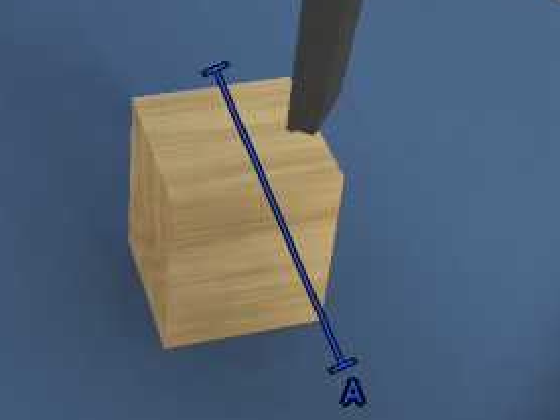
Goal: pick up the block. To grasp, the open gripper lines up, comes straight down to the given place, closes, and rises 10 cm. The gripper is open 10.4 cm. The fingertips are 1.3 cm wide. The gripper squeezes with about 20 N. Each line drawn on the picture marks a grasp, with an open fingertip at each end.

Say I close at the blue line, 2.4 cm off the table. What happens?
It's held firmly, and lifts cleanly.
